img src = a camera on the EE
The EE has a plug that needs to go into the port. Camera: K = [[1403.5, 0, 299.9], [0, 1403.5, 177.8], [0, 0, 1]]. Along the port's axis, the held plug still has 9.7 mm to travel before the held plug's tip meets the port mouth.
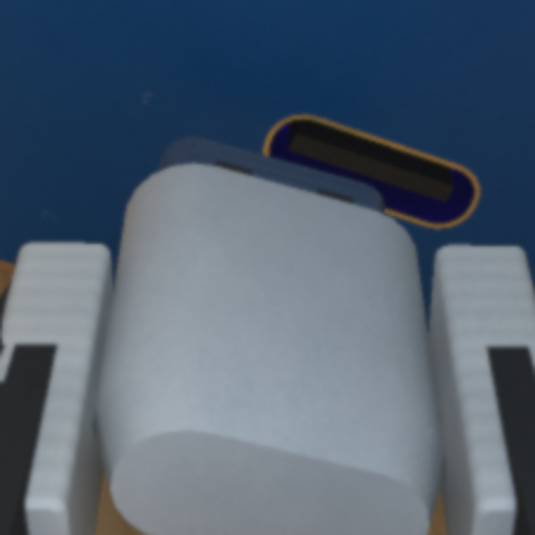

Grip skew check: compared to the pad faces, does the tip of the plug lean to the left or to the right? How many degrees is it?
0 degrees
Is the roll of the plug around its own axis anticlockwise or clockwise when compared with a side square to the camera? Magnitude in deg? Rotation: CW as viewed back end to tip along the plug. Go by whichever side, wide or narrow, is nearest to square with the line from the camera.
clockwise, 18 degrees
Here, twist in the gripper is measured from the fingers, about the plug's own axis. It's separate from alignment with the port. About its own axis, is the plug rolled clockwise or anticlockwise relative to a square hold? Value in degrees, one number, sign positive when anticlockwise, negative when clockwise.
-18
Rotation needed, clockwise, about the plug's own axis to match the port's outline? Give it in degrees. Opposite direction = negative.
3
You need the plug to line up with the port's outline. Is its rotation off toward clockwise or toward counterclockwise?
It's off toward counterclockwise.
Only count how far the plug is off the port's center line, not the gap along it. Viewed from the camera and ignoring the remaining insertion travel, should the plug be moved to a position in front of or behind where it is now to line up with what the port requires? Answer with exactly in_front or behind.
behind
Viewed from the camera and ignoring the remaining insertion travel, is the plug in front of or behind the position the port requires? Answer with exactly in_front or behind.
in_front
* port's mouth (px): (372, 172)
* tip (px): (272, 188)
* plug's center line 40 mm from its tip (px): (271, 494)
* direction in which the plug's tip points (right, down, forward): [-0.01, -0.54, 0.84]
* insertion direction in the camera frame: [-0.01, -0.54, 0.84]
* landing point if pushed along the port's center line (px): (272, 136)
